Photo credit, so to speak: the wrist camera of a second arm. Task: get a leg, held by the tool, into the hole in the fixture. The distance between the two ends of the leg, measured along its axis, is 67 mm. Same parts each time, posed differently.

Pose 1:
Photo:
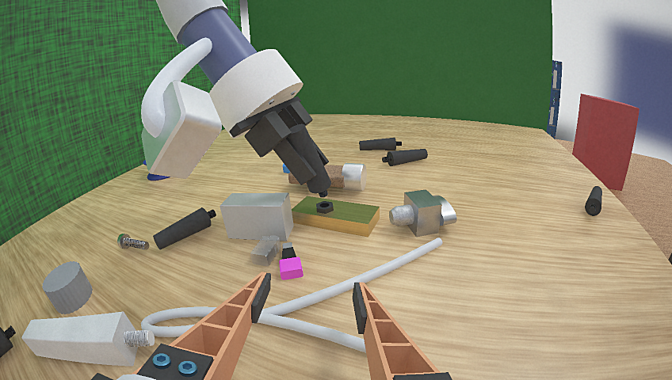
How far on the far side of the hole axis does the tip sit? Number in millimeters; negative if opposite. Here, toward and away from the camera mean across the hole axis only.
0
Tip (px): [323, 194]

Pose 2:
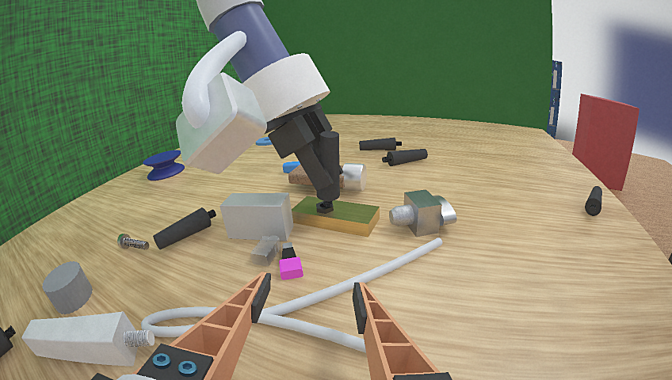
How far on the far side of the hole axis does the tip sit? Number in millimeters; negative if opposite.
-1
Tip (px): [327, 204]

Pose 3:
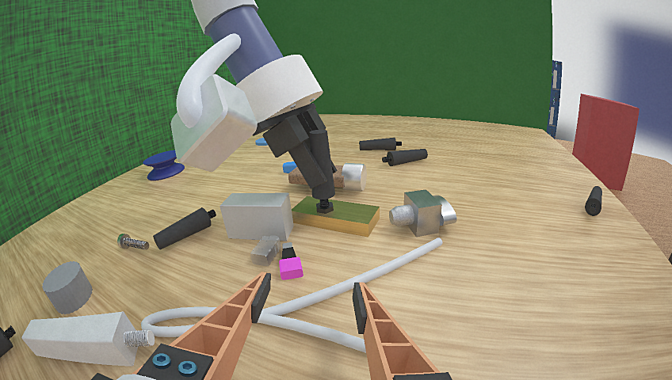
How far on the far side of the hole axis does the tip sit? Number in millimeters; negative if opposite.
0
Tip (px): [324, 204]
